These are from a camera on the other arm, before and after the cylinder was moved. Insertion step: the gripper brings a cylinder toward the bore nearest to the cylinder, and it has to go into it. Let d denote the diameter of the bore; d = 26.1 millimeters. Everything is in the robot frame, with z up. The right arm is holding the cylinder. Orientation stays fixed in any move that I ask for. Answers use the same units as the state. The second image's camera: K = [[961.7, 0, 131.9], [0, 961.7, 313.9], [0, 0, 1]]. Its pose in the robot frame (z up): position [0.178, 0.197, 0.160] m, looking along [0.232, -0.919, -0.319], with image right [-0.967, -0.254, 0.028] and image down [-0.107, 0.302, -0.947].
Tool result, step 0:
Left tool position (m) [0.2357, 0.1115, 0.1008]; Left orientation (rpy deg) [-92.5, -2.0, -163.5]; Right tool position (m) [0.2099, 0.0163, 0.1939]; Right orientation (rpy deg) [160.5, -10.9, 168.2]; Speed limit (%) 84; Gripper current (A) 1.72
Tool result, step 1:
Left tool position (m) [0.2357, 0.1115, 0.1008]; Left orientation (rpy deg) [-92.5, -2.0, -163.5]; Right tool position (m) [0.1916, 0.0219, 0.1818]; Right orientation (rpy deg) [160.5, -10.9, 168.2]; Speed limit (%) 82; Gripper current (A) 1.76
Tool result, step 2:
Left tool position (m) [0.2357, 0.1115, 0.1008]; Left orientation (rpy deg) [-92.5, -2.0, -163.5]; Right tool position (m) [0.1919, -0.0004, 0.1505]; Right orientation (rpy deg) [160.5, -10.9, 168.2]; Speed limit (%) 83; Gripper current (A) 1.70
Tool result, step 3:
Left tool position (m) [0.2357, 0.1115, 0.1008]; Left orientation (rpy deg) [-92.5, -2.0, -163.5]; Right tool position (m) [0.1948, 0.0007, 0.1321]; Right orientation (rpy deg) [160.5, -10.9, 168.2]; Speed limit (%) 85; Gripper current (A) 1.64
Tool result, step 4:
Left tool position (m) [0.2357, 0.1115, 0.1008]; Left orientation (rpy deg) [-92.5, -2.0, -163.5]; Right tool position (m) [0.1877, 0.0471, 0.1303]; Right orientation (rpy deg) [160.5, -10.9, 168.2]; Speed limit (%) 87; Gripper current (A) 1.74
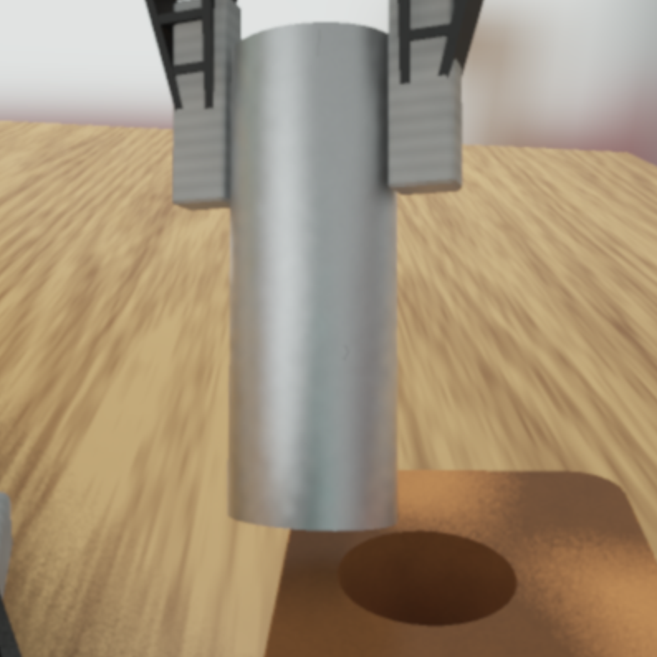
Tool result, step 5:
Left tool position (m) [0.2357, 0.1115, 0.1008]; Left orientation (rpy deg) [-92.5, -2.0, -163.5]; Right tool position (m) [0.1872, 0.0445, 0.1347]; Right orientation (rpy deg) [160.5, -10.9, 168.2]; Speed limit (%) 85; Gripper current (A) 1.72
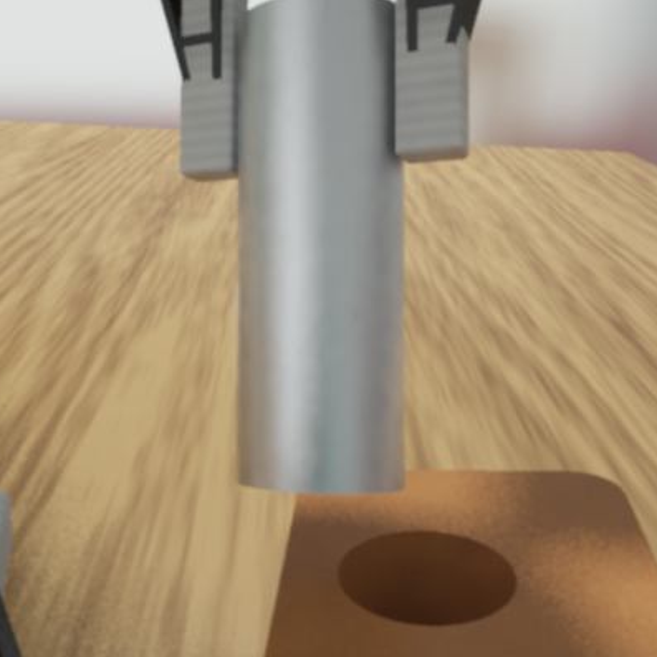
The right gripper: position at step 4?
[0.1877, 0.0471, 0.1303]
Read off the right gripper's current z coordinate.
0.1347 m
